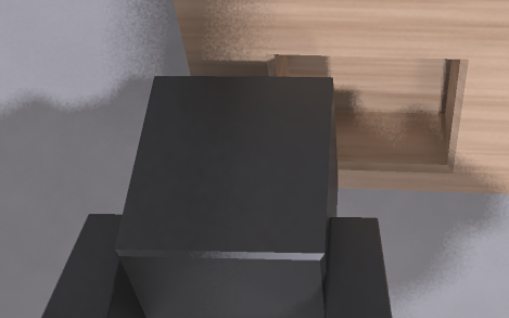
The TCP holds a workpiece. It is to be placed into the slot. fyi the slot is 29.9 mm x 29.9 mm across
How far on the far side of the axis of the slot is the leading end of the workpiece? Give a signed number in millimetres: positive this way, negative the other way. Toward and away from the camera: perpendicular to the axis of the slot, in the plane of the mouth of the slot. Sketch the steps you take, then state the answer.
Leading end at [252, 128], slot at [366, 118]
Gap along the axis ≈ 5.1 mm
Pushed straight in, it lands at [256, 104]
Its miss has a component of 4.0 px toward the camera
Scale that way ≈ 3.55 px/mm
Offset = 4.0 / 3.55 = 1.1 mm
Answer: -1.1
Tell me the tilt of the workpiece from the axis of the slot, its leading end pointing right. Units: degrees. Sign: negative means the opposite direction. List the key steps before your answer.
Leading end at [252, 128]
30 mm back along its center line: [232, 294]
If it were straight, that would be at [227, 295]
The difference has a component of 4.2 px right
At about 6.94 px/mm, that's 4.2 / 6.94 = 0.6 mm
Its tail end leans asin(0.6 / 30) = 1° that way, so its leading end points left
Answer: -1
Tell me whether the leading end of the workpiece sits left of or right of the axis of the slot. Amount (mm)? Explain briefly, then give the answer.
Leading end at [252, 128], slot at [366, 118]
Gap along the axis ≈ 5.1 mm
Pushed straight in, it lands at [256, 104]
Its miss has a component of 110.7 px left
Scale that way ≈ 5.82 px/mm
Offset = 110.7 / 5.82 = 19.0 mm
Answer: 19.0 mm left
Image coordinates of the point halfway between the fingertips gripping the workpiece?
[237, 255]
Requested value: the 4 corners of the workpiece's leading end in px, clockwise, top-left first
[159, 75], [329, 77], [334, 174], [186, 172]
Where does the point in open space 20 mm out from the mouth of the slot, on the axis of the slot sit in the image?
[362, 219]
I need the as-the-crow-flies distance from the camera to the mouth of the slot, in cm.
14.9 cm
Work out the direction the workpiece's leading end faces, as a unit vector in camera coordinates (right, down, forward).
[0.05, -0.75, 0.67]
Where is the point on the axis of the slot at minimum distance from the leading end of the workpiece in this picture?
[365, 142]
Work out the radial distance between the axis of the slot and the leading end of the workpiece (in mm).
19.1
